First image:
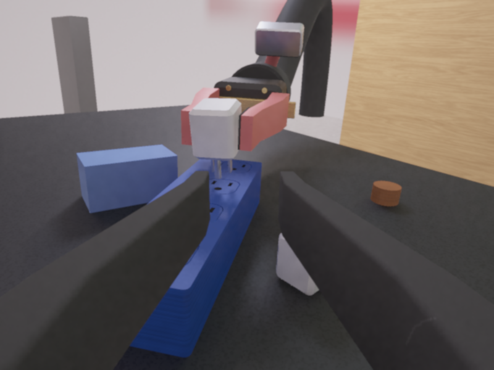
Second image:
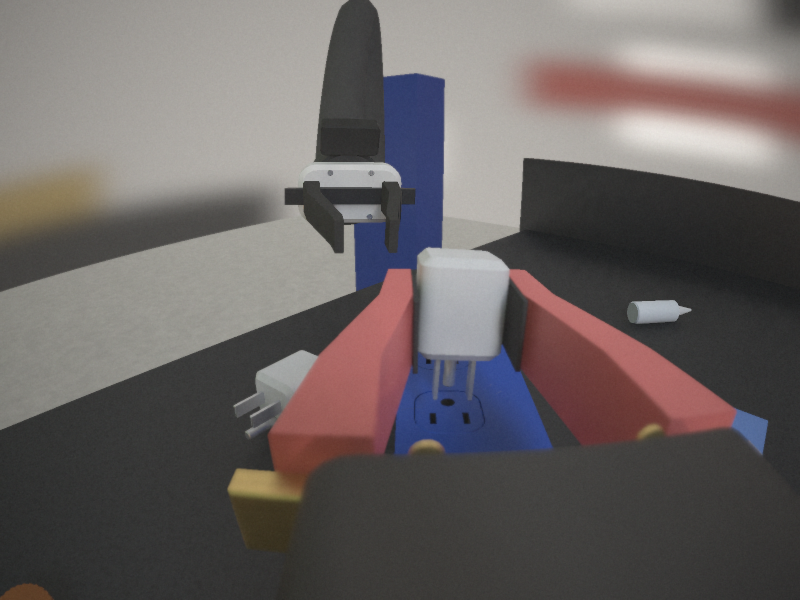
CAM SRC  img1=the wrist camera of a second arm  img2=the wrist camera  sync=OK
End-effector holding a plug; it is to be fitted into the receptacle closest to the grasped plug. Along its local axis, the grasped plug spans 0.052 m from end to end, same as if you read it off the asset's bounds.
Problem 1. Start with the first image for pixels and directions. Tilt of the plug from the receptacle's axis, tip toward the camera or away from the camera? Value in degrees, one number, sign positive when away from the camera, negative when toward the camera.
+7

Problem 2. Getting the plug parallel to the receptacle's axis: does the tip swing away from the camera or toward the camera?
toward

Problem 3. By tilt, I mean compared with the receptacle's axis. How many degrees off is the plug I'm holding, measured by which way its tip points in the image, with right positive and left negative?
5°
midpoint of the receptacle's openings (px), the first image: (220, 185)
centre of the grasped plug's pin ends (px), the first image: (220, 174)
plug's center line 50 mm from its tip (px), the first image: (215, 107)
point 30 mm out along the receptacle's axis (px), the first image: (221, 146)
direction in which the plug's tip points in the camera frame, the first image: [0.02, 0.88, 0.48]
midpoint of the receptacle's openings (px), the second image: (448, 410)
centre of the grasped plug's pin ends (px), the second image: (450, 391)
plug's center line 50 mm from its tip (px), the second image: (461, 259)
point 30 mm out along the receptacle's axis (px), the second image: (452, 341)
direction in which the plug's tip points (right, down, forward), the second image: [-0.05, 0.97, 0.22]
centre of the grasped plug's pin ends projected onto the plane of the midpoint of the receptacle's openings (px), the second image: (448, 410)
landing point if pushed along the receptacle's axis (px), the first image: (220, 185)
